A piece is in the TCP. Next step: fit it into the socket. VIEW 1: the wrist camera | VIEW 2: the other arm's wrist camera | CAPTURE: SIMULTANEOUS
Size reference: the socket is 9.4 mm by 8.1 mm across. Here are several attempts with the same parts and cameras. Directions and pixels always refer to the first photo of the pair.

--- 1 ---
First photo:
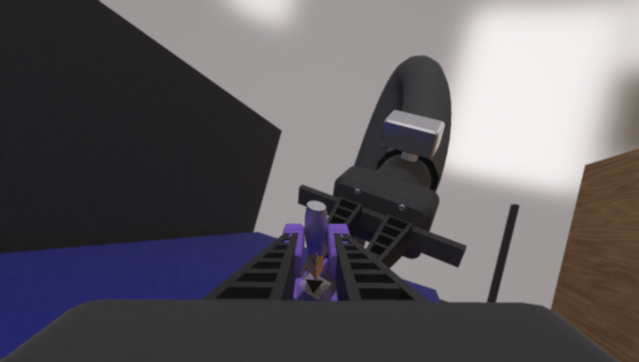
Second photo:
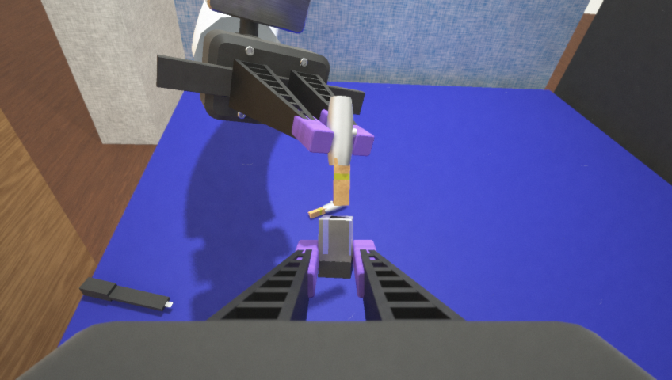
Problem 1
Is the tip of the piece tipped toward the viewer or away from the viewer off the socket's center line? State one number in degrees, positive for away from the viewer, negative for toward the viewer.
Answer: 1.0
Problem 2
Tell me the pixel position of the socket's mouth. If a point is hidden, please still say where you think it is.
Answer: (314, 284)
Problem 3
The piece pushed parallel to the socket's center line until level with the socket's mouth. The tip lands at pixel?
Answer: (315, 280)

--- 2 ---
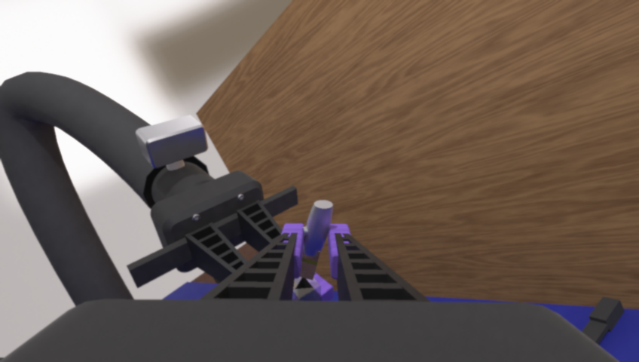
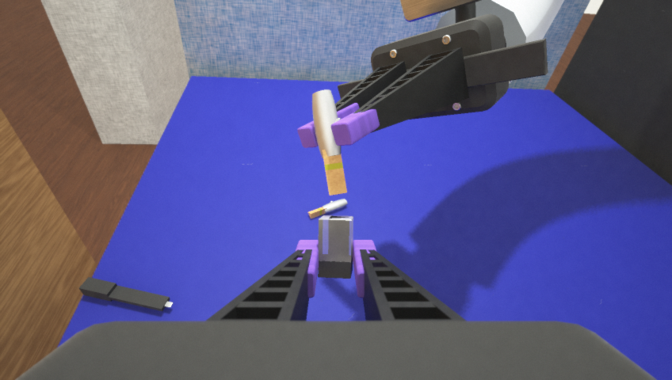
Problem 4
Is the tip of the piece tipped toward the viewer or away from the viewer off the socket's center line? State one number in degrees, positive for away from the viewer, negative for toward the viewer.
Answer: -2.9
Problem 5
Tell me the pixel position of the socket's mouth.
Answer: (303, 283)
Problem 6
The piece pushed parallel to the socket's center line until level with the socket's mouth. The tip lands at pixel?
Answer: (306, 287)
